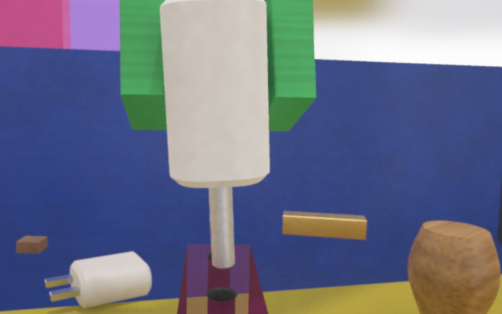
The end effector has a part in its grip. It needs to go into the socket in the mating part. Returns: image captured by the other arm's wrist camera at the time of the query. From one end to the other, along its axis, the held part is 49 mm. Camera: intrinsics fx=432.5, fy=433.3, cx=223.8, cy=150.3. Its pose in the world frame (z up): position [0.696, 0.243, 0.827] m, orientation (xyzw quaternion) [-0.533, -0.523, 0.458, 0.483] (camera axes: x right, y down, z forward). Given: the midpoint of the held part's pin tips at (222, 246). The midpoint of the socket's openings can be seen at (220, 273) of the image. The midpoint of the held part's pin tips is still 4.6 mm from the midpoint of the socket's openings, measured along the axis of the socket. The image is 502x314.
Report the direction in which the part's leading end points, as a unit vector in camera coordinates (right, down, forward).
[0.04, 0.98, 0.17]
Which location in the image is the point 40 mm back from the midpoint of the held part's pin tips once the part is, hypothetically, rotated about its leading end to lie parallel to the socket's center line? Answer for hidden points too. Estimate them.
(225, 56)
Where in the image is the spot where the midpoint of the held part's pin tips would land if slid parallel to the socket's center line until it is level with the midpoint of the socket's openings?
(221, 266)
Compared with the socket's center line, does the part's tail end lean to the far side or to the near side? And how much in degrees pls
near side, 2.4 degrees
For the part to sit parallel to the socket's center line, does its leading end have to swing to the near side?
yes
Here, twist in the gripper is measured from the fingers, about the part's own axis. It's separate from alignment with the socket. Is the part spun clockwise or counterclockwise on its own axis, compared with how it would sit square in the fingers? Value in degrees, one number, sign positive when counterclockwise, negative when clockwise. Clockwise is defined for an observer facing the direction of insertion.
-4.3
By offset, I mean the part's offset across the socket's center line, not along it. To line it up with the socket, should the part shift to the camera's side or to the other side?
the camera's side
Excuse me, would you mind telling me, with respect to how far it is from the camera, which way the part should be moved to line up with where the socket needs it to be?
Nearer the camera
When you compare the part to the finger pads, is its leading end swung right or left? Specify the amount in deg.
right, 3.4 degrees
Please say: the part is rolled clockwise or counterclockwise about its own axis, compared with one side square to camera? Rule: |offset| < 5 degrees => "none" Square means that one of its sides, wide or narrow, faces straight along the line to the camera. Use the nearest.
none
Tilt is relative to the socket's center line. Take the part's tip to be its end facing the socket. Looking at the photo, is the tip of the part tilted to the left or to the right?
To the right.
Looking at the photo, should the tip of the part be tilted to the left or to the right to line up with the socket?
To the left.
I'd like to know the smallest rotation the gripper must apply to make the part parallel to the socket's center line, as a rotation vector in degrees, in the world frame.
[-3, -2, 0]
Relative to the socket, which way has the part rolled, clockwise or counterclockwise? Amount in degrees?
clockwise, 0.3 degrees
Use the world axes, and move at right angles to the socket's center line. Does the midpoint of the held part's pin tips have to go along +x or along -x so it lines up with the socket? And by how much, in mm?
+x, 3.4 mm
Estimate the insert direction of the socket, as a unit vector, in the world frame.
[-0.02, 0.00, -1.00]
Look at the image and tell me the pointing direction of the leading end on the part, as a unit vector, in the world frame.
[-0.06, 0.06, -1.00]
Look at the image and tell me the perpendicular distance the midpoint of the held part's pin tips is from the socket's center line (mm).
3.4 mm
